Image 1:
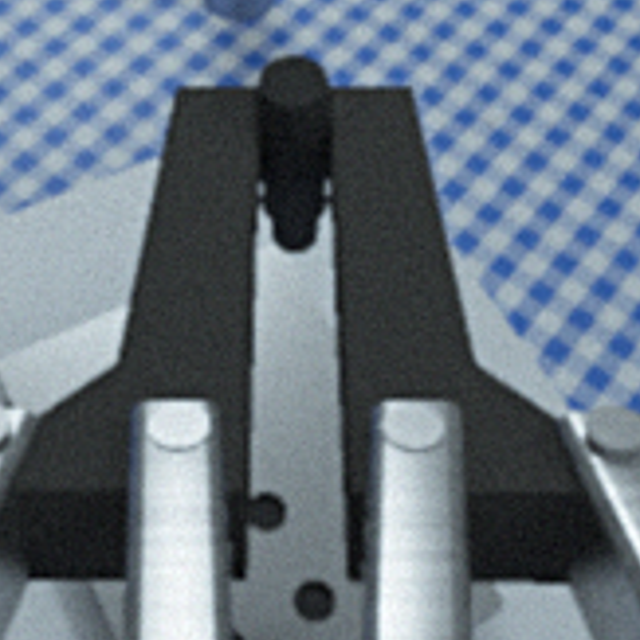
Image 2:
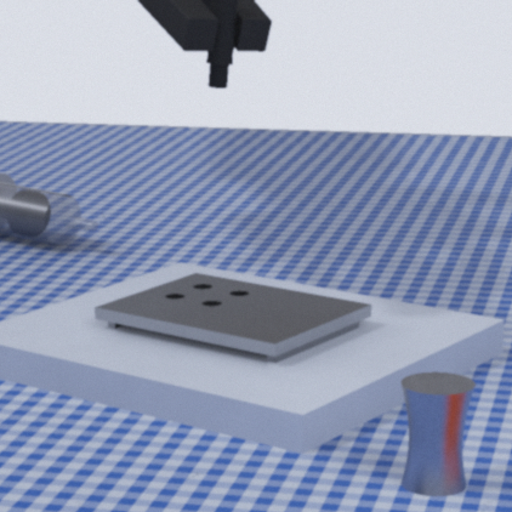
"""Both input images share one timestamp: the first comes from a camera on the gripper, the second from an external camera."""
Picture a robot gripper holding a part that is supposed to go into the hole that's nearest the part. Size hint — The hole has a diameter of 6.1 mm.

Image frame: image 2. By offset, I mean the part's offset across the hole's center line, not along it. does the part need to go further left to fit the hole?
yes
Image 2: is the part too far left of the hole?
no
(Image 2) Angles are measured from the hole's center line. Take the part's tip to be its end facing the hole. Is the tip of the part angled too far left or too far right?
Too far left
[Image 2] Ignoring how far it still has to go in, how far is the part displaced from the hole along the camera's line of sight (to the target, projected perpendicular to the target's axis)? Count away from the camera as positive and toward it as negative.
-3.6 mm
